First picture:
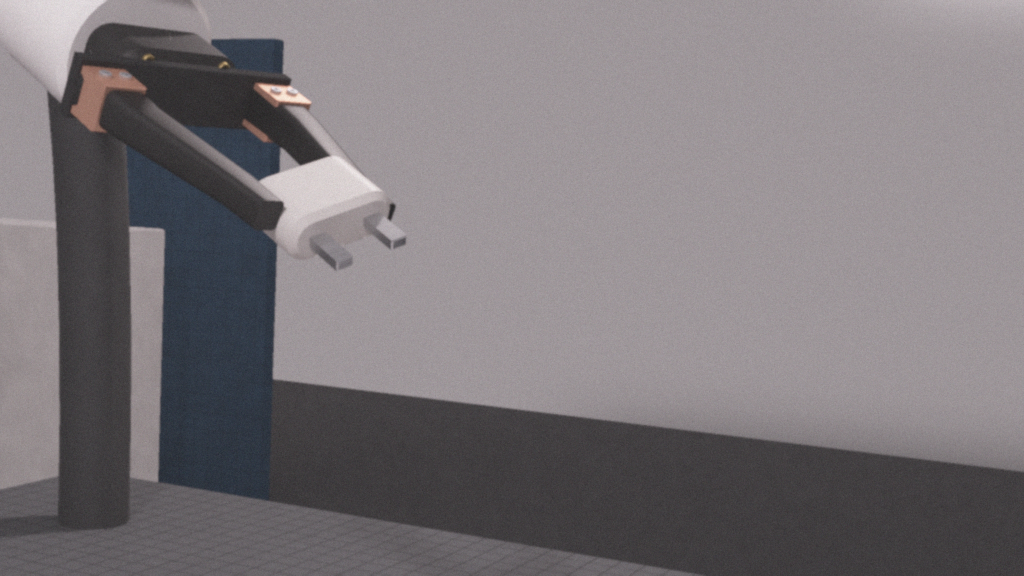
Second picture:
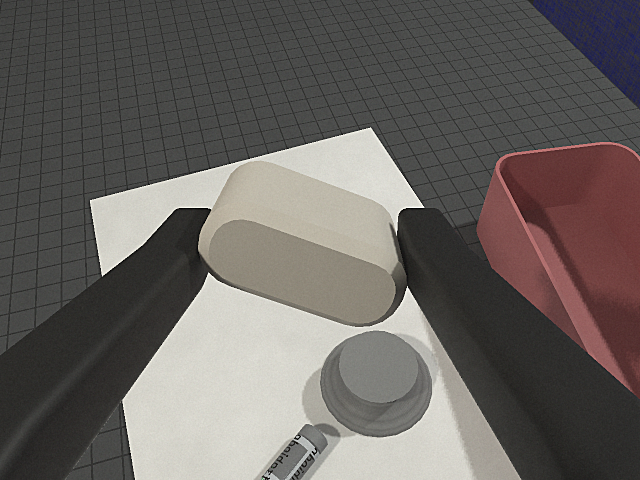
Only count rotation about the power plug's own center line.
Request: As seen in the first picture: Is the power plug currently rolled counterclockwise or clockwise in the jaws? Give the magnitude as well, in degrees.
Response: 21 degrees counterclockwise

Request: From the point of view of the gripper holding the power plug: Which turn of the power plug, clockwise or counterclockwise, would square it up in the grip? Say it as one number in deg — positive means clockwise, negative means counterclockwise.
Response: -21
